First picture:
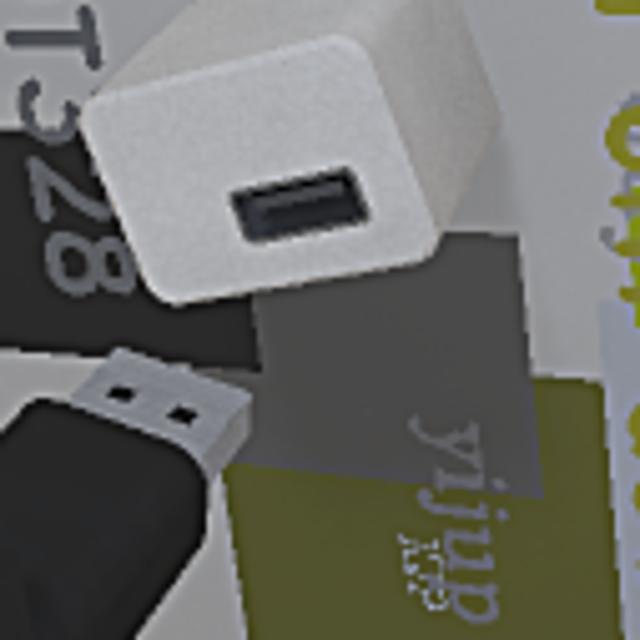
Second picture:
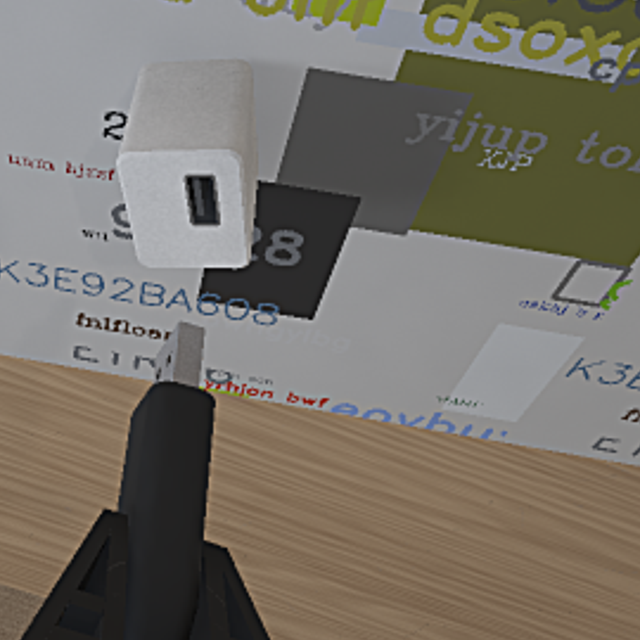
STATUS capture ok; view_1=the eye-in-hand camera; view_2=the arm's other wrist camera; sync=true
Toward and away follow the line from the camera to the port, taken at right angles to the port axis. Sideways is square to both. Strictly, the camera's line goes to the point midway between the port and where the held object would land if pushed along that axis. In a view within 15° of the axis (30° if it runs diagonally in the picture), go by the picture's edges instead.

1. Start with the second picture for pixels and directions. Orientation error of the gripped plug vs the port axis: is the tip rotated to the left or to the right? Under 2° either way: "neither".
neither

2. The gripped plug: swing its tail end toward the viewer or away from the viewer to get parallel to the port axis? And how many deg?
toward, 5.1°

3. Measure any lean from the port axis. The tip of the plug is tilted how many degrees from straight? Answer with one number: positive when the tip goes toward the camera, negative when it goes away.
+5.1°

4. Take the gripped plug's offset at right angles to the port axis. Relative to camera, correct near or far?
Far

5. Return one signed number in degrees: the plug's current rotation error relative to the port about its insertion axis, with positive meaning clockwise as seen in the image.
26.5

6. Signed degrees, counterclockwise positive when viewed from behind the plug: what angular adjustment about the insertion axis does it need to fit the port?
+26.5

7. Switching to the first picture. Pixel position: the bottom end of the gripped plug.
(181, 390)

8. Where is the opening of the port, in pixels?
(298, 206)

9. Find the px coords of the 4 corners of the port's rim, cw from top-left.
(233, 196), (348, 172), (366, 217), (250, 239)

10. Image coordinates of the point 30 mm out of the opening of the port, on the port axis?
(191, 358)

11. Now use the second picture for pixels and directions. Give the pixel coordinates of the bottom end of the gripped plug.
(180, 341)

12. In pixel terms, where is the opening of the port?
(202, 200)

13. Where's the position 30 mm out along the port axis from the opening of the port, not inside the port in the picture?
(185, 320)

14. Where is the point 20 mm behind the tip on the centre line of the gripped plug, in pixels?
(166, 452)

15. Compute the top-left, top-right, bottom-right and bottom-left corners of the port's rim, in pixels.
(186, 176), (212, 176), (217, 223), (193, 223)

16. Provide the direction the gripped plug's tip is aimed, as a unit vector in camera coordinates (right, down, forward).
[0.13, -0.80, 0.58]

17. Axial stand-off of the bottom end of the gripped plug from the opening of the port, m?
0.036 m

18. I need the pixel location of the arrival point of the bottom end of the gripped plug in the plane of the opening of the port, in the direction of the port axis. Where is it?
(201, 195)

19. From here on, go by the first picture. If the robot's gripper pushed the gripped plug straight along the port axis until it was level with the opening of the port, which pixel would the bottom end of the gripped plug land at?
(311, 204)

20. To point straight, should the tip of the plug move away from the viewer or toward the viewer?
away

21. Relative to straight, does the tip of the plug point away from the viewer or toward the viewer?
toward
